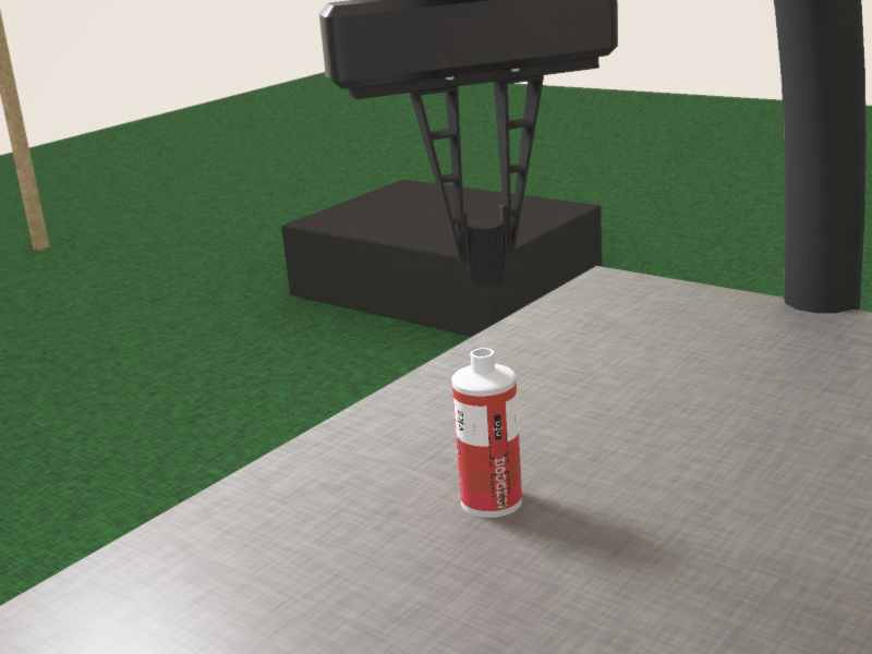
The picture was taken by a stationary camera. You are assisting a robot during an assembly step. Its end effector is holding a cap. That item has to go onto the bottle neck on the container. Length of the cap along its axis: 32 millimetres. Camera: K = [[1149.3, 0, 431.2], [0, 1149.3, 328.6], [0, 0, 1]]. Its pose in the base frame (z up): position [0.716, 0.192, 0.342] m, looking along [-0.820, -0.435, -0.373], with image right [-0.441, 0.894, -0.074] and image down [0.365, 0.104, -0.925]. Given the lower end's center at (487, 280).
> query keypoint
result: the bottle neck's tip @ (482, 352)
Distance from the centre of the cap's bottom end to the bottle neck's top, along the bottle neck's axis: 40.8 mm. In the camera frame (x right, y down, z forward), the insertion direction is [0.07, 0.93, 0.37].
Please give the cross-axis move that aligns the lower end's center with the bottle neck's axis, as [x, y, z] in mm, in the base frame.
[3.8, -3.8, 0.0]
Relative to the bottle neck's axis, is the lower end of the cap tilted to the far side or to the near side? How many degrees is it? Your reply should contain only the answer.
0°
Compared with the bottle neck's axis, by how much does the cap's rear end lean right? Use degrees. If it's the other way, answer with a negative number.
0
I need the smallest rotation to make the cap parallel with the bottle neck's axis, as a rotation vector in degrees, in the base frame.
[0, 0, 0]
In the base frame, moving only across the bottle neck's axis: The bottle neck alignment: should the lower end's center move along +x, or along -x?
+x
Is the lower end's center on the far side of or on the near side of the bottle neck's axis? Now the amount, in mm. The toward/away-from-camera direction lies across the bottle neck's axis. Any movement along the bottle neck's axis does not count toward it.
1.8 mm to the far side
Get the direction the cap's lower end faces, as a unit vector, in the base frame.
[0.00, 0.00, -1.00]
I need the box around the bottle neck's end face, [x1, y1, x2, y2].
[470, 348, 494, 357]
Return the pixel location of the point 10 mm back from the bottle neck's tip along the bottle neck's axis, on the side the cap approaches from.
(481, 335)
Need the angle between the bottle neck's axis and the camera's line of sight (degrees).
67
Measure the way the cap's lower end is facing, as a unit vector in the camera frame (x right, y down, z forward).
[0.07, 0.93, 0.37]
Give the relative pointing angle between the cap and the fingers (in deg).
0
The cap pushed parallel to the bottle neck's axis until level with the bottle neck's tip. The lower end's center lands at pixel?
(491, 350)
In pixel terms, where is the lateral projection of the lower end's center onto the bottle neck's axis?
(477, 282)
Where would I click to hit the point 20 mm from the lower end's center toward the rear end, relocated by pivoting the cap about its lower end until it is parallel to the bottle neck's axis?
(485, 245)
